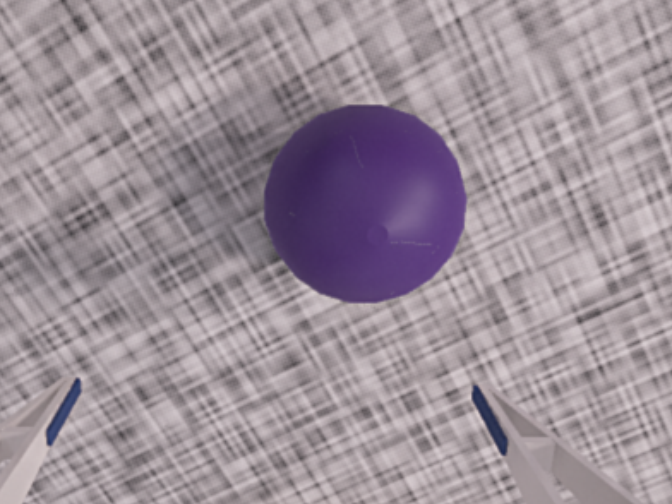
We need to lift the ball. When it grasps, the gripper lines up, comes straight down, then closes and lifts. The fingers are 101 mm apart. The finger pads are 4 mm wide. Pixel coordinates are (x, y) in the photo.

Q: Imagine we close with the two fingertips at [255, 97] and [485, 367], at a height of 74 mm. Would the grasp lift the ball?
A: No.
